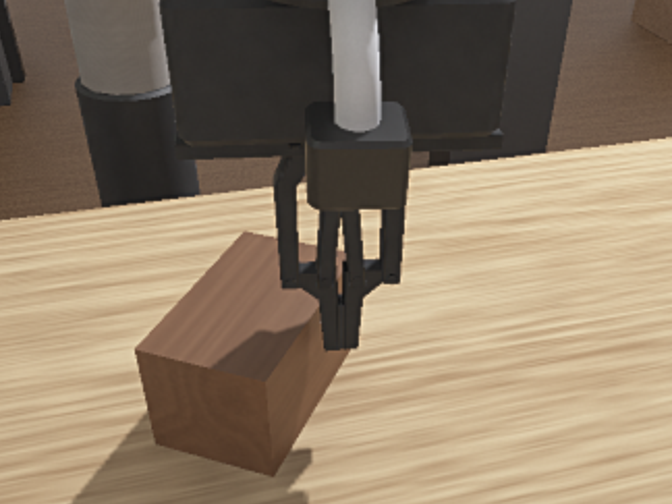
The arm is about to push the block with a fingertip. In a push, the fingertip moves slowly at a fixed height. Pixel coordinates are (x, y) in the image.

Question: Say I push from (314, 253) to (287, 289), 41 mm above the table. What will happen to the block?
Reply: It slides along with almost no turn.
